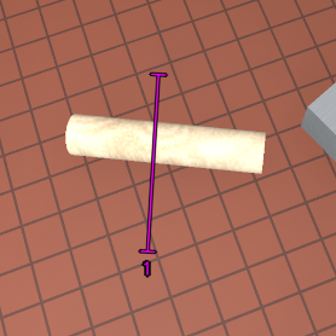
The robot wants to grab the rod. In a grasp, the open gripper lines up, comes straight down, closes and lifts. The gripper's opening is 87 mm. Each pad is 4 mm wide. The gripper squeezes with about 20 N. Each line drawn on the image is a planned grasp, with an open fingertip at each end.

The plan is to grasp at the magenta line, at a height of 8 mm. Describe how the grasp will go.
It's held firmly, and lifts cleanly.
